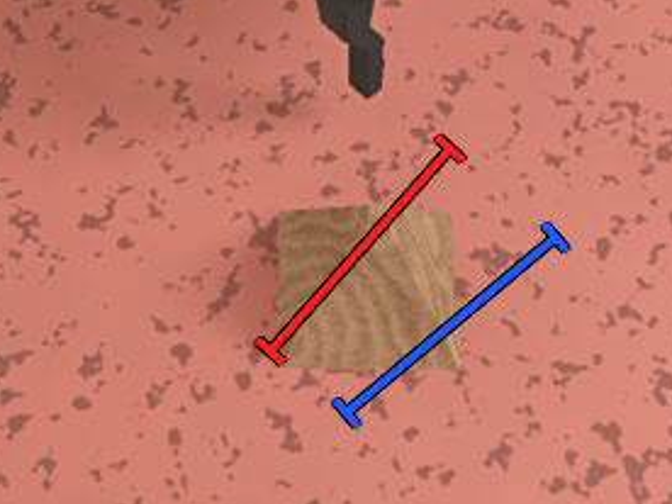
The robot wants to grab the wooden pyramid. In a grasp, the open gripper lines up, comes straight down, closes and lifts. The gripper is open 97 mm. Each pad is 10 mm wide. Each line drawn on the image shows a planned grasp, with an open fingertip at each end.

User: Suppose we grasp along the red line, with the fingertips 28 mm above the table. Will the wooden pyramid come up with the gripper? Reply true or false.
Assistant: false
